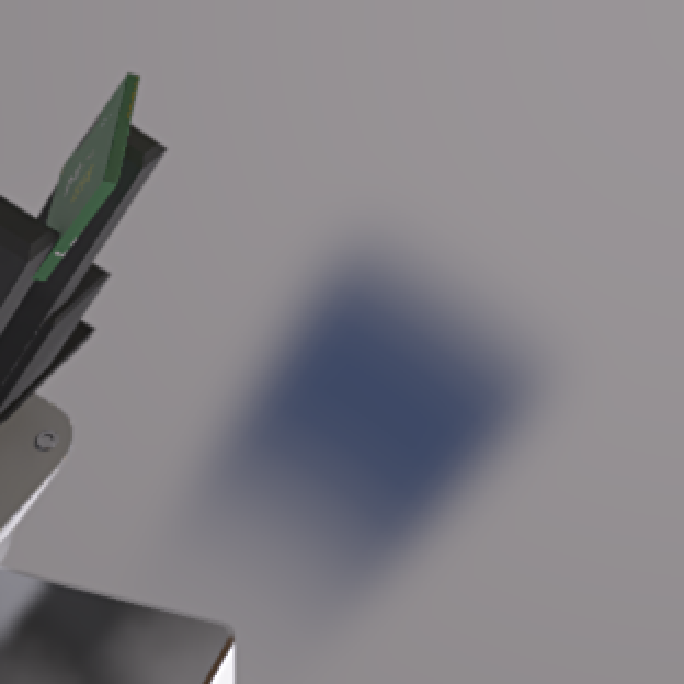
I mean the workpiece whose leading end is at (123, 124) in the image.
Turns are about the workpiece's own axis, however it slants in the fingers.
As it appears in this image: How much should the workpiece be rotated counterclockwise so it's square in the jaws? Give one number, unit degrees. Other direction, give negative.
-31

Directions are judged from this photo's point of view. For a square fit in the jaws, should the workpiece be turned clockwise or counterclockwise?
clockwise

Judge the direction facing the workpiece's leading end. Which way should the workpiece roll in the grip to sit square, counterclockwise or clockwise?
clockwise

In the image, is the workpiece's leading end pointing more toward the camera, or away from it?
toward
